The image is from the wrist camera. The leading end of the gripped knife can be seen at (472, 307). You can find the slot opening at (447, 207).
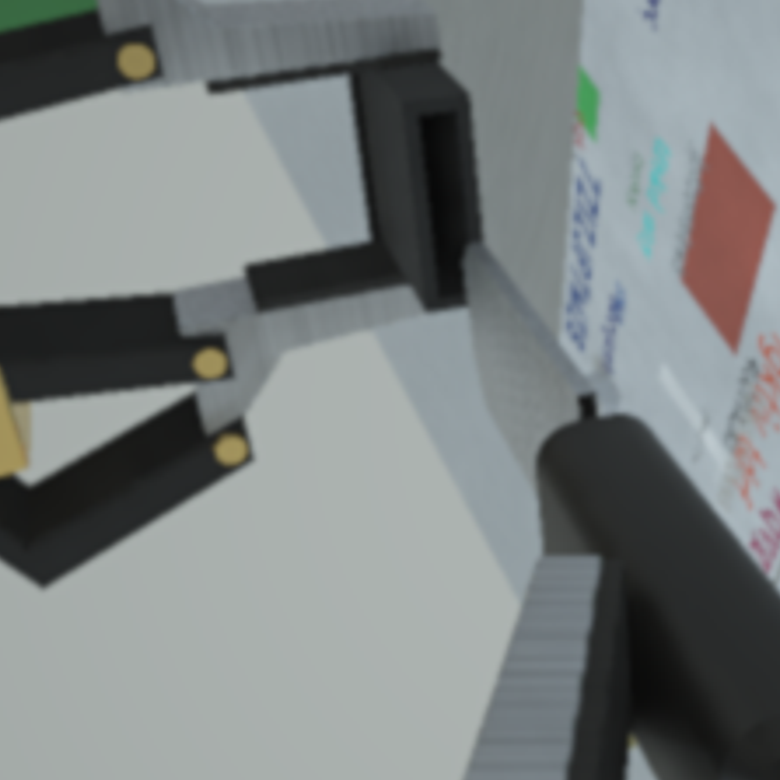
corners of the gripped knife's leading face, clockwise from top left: (463, 262), (470, 261), (480, 350), (473, 351)
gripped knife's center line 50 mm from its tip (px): (569, 458)
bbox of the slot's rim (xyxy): [417, 110, 475, 299]
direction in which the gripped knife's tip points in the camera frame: [-0.36, -0.40, 0.85]
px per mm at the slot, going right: 7.1
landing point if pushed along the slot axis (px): (457, 284)
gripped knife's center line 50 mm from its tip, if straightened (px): (578, 471)
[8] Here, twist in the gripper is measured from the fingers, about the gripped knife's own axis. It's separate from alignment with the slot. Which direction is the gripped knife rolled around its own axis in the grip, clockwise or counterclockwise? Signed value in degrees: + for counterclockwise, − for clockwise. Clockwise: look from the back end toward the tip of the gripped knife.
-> 1
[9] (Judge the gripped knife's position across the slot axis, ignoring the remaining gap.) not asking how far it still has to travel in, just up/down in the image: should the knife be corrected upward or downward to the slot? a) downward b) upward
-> b
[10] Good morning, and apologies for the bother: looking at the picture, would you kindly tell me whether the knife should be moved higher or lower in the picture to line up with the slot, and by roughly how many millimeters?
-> Higher, by 12 mm
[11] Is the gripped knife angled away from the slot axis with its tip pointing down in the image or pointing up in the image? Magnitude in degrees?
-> down, 2°
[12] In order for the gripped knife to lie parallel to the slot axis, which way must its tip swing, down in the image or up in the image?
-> up
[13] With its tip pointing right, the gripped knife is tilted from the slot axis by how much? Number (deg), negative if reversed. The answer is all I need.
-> 1
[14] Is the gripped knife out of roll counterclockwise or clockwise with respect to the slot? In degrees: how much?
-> 0°
